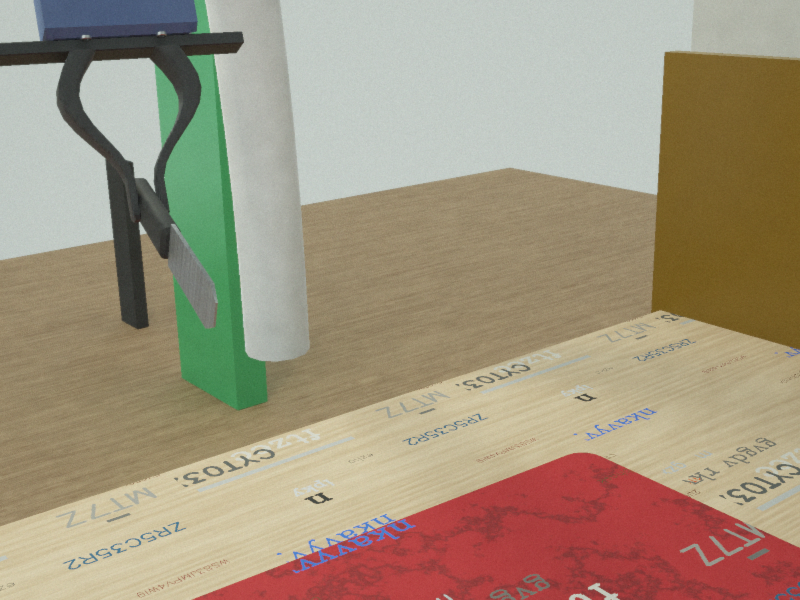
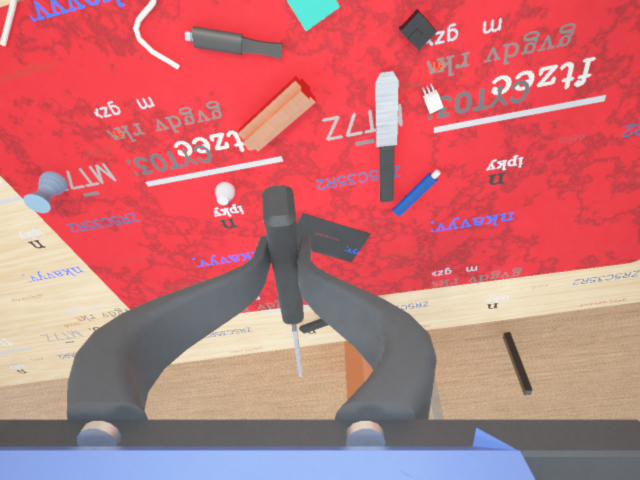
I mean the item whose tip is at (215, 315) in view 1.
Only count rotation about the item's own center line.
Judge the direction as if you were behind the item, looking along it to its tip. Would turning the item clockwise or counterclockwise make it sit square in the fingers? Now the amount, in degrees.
Clockwise, 6.9 degrees
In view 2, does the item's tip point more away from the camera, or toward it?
Away
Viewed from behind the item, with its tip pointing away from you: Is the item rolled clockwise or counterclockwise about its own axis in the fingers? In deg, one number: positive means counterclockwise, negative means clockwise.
6.9
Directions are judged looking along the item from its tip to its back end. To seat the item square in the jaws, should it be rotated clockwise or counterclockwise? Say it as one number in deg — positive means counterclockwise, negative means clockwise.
6.9
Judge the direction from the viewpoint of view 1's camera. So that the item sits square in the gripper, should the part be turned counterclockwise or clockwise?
Counterclockwise
